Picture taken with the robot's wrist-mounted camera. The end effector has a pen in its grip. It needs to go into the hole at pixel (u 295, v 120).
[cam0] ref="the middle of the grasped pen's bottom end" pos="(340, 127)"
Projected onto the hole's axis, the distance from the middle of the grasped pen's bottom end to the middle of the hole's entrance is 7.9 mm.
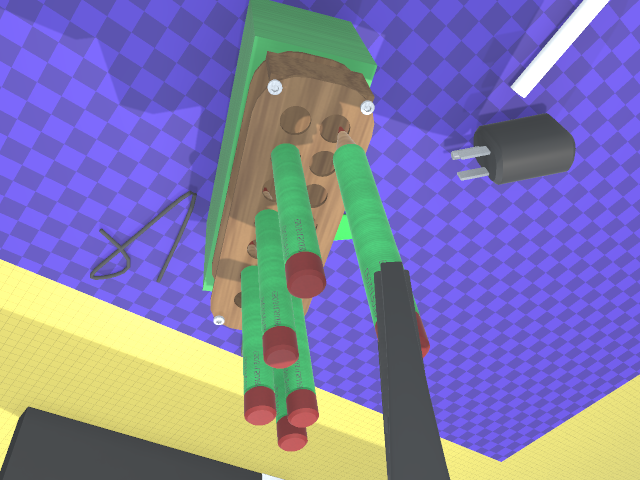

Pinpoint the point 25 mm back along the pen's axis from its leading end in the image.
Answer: (352, 170)

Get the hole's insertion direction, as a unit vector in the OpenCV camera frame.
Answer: [-0.13, -0.61, 0.78]

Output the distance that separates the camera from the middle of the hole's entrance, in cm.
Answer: 19.0 cm

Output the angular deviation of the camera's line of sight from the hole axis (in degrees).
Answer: 26

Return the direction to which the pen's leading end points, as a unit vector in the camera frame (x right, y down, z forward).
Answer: [-0.12, -0.66, 0.74]

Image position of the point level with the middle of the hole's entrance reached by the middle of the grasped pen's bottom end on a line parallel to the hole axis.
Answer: (336, 117)

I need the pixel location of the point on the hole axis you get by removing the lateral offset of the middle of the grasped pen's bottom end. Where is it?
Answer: (297, 131)

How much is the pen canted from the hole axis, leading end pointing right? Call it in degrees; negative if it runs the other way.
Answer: 1

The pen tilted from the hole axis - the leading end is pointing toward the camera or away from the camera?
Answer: toward
